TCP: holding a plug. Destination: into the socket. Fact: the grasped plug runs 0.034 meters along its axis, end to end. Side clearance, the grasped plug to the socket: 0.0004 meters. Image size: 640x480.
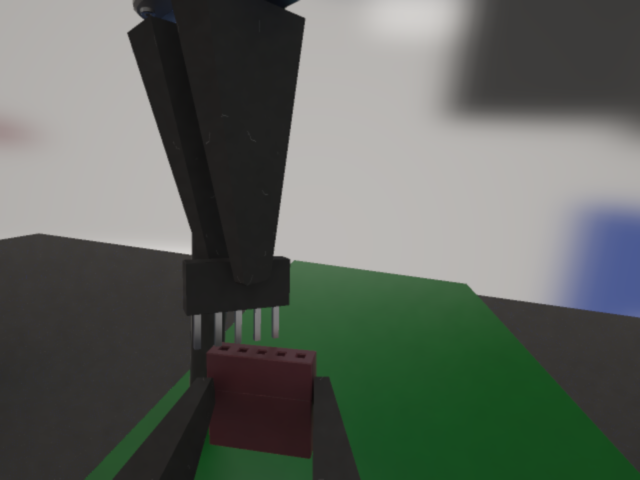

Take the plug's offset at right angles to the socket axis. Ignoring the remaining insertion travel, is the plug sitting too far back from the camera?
Yes.

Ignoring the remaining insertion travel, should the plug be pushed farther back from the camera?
No.

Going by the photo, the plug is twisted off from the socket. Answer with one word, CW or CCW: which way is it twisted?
CCW

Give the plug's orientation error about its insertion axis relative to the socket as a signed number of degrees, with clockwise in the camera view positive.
-37°

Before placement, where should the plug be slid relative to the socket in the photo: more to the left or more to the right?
It should be slid more to the right.

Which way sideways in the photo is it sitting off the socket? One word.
left

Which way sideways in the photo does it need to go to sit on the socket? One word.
right

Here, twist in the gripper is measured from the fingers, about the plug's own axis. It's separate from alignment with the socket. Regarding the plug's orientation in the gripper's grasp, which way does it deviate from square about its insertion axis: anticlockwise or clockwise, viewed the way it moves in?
Clockwise

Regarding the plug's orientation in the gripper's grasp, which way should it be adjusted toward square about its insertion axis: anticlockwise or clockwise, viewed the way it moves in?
Anticlockwise

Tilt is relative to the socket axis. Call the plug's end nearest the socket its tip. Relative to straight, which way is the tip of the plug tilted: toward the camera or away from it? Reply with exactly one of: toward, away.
toward

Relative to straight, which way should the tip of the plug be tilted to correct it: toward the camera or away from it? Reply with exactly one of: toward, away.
away

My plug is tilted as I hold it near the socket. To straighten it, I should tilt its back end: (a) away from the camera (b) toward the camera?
b
